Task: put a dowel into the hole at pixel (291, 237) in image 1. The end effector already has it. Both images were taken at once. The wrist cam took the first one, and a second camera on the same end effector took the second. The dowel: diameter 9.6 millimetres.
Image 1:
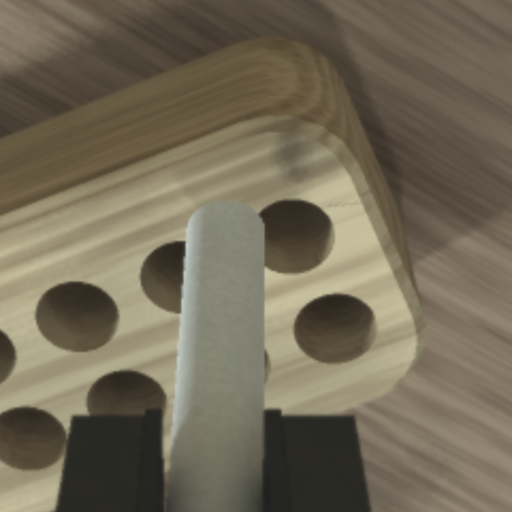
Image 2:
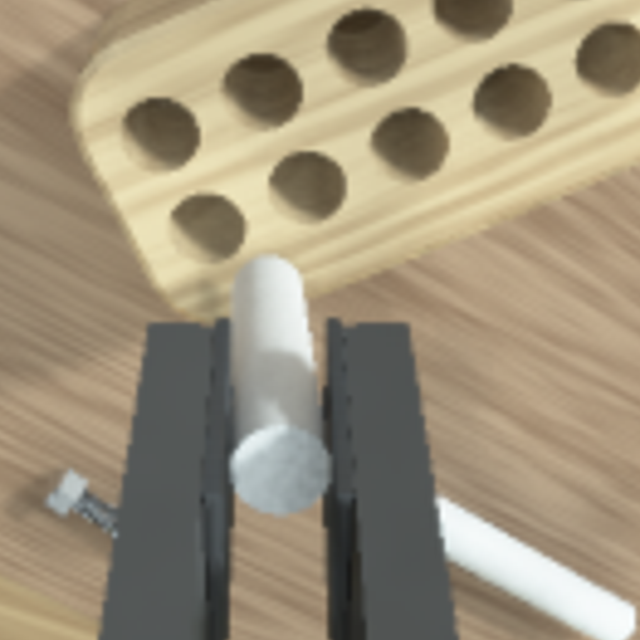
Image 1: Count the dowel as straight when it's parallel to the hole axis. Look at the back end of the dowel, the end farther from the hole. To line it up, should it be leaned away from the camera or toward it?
Toward it
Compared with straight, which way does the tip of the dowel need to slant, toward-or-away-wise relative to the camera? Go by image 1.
Away from the camera
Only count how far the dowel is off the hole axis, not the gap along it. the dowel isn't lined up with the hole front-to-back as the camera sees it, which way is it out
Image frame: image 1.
forward, toward the camera
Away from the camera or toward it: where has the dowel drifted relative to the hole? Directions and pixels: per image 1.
Toward it
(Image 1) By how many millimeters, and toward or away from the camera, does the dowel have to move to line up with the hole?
6.0 mm away from the camera.
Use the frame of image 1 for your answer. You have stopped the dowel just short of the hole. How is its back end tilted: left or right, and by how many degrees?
Left, 2°
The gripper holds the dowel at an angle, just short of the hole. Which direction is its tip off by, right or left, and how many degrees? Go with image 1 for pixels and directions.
Right, 2 degrees
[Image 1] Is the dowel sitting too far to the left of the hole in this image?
Yes
